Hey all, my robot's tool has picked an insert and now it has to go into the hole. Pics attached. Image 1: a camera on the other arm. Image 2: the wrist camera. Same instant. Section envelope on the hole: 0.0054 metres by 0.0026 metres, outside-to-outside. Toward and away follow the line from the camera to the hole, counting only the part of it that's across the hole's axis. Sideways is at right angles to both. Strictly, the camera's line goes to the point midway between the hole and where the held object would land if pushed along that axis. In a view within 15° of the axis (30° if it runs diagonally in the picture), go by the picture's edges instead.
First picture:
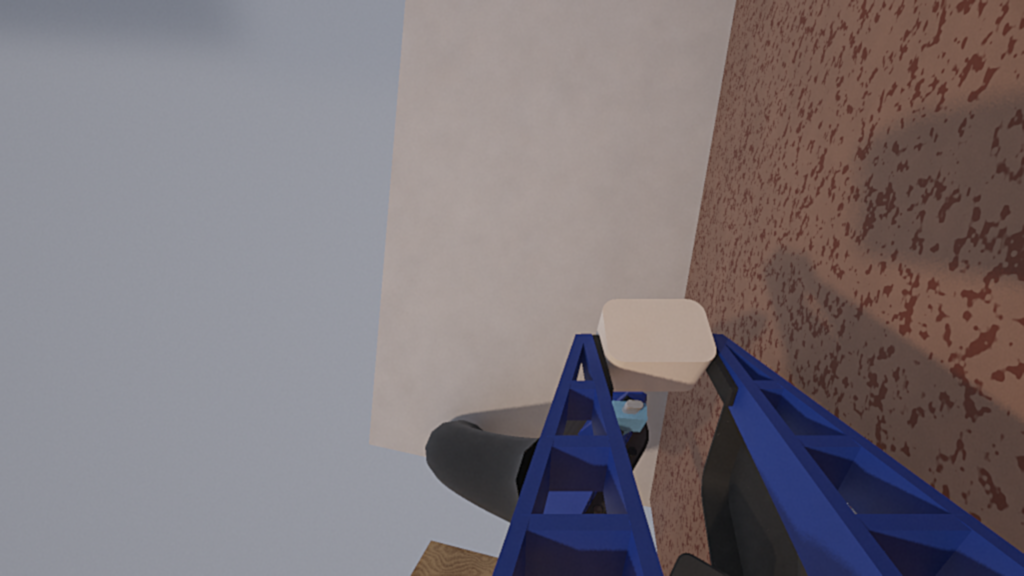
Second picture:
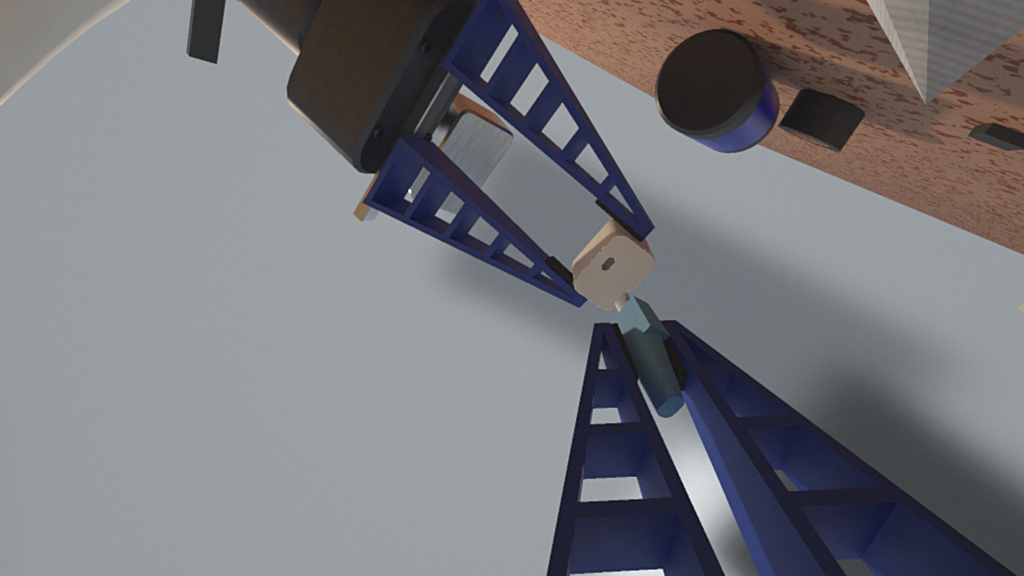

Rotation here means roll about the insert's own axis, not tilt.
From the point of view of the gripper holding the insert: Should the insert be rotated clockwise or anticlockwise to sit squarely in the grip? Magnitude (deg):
31° anticlockwise
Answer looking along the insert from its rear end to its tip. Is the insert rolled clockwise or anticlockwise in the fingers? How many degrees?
31° clockwise
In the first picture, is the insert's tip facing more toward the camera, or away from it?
Toward
